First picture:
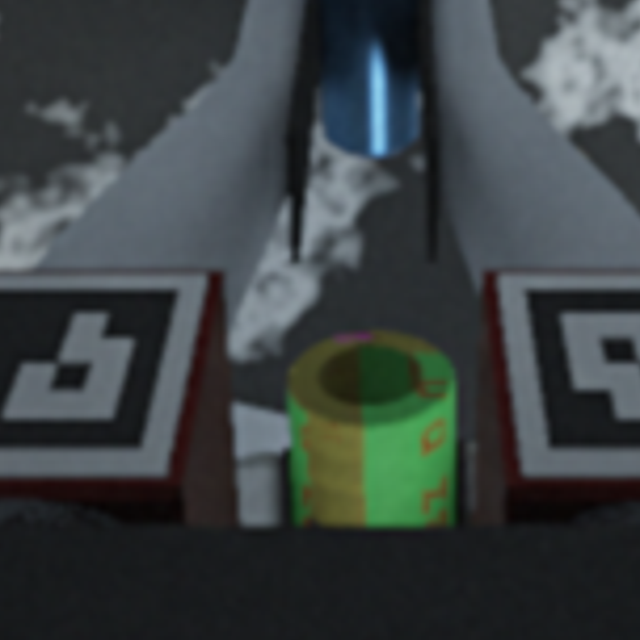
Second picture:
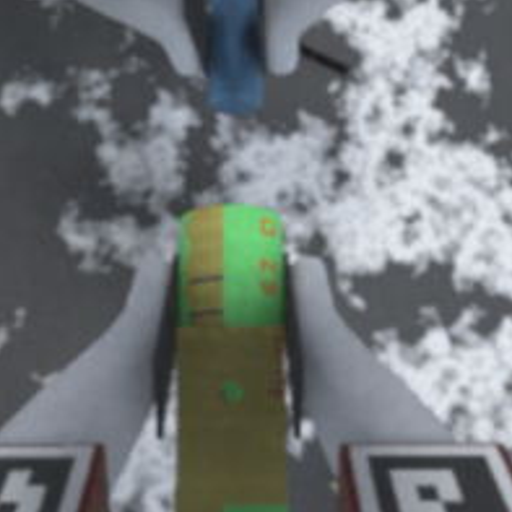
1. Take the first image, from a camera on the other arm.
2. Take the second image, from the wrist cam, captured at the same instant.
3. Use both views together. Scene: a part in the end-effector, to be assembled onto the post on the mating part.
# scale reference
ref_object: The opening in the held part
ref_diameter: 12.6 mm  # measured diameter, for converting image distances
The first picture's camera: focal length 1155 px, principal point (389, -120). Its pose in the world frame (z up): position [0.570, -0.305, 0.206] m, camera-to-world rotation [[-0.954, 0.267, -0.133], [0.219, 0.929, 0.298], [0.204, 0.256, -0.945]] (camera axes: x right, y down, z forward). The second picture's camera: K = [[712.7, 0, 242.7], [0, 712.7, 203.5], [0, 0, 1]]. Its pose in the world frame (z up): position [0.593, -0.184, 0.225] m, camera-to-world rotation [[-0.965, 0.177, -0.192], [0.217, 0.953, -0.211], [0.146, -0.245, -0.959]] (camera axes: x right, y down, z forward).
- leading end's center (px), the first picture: (370, 374)
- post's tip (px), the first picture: (370, 139)
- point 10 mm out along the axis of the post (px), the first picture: (371, 213)
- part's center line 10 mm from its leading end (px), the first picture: (372, 451)
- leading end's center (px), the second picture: (231, 221)
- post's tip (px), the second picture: (235, 108)
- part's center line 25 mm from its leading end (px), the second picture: (231, 352)
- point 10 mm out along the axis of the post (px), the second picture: (235, 153)
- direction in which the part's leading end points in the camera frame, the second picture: [-0.01, -0.94, 0.35]
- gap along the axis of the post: 26 mm
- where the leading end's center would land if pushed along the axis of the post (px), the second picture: (231, 93)
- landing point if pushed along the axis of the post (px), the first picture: (368, 175)
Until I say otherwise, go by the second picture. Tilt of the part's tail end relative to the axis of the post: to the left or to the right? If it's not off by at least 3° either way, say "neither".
neither
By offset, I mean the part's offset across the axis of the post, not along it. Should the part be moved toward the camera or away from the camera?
away from the camera
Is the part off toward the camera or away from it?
toward
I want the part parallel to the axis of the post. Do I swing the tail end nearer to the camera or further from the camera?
further
